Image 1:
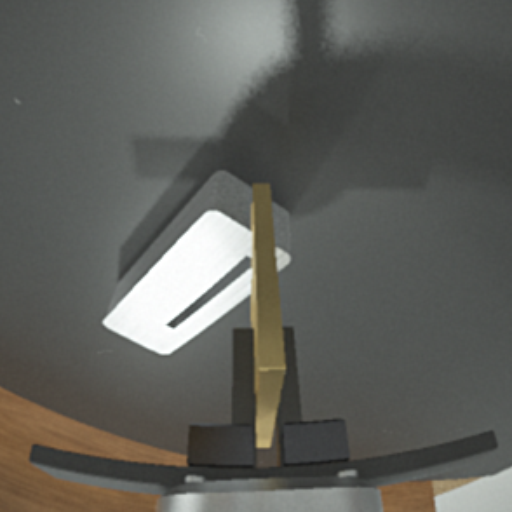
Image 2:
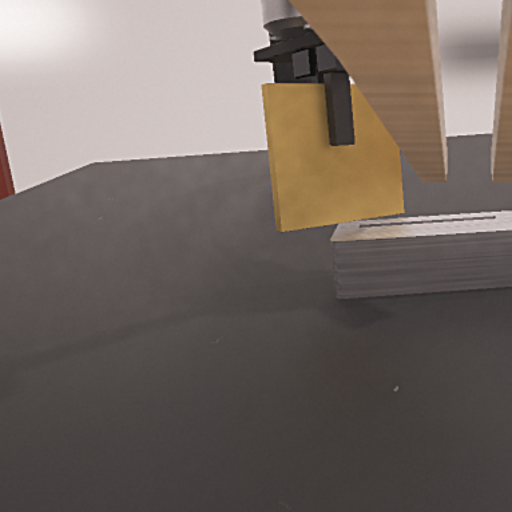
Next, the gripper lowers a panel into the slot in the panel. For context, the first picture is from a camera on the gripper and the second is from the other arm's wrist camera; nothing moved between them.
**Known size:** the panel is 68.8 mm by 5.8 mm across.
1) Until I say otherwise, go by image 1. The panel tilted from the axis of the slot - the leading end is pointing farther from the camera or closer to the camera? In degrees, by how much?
closer, 2°

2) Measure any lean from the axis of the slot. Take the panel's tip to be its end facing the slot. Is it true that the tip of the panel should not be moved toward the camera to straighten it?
Yes

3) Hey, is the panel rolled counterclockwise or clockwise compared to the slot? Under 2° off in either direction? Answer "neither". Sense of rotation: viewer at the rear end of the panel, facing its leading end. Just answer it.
counterclockwise

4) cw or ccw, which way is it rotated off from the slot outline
ccw

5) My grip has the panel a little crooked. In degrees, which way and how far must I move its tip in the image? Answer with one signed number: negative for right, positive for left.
-5°

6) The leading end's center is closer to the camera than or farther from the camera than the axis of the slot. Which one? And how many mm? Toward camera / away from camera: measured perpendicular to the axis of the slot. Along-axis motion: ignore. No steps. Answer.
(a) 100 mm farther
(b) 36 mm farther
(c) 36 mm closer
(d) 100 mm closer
c

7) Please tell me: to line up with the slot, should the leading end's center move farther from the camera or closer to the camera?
farther

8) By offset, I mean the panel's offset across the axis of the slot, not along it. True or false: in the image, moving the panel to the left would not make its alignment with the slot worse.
True

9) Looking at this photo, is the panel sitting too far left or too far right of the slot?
It's sitting too far right.

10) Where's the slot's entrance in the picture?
(205, 297)

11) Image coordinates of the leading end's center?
(259, 253)

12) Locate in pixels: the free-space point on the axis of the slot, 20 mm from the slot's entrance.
(199, 333)

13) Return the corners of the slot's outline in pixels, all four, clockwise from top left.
(163, 325), (246, 254), (258, 261), (174, 330)

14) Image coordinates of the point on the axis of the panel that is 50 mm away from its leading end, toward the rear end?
(263, 369)

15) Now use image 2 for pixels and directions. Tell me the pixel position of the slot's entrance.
(428, 221)

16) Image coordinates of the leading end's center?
(344, 221)

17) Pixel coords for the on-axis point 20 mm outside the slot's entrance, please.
(425, 182)

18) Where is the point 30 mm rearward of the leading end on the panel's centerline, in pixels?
(339, 160)

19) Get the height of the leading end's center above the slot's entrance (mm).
3 mm

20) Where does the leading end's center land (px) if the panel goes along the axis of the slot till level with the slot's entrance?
(345, 227)

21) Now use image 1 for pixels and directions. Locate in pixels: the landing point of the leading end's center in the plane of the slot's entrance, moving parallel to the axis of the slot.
(259, 247)

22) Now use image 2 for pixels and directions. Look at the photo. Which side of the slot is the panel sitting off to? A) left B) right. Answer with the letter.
A

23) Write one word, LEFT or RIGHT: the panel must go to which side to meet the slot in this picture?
RIGHT
